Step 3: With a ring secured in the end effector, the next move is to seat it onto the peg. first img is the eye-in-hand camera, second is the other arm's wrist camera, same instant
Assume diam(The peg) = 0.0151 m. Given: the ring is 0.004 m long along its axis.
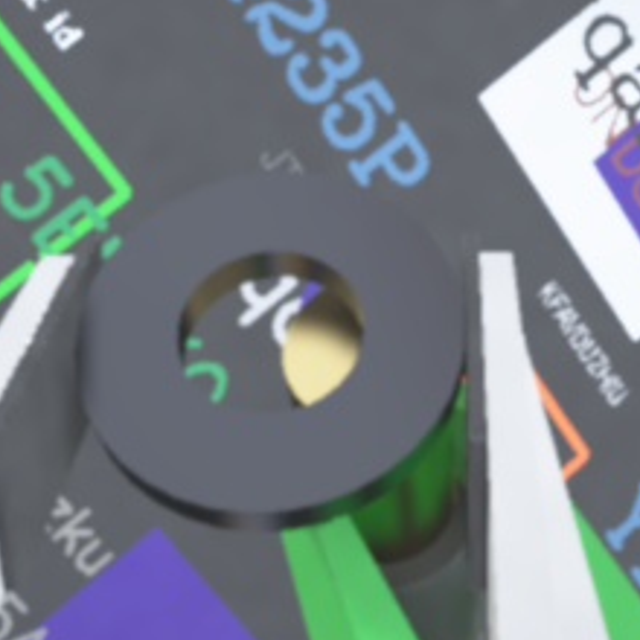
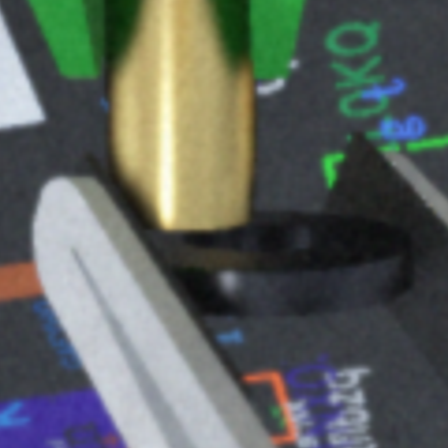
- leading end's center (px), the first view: [275, 354]
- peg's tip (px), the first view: [368, 349]
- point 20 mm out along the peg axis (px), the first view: [354, 219]
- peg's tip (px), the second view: [181, 216]
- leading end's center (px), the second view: [256, 236]
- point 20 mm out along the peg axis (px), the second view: [181, 411]
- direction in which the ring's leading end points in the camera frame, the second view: [0.01, -1.00, -0.09]
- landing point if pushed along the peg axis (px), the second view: [256, 211]
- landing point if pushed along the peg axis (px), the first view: [278, 369]

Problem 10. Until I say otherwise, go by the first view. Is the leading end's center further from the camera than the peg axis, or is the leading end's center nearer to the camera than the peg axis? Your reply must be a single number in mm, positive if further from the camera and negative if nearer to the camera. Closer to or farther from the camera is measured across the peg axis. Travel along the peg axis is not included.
-0.6

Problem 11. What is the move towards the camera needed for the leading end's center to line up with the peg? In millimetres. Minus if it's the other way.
-0.6

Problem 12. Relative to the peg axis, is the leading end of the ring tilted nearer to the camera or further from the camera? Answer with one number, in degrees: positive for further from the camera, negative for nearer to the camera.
0

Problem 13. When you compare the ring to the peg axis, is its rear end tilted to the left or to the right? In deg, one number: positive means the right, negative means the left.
0

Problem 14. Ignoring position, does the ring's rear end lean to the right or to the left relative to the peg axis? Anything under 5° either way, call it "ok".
ok

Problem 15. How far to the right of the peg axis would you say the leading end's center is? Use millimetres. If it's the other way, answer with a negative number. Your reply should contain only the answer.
-8.0

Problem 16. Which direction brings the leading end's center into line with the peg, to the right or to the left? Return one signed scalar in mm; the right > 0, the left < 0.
+8.0
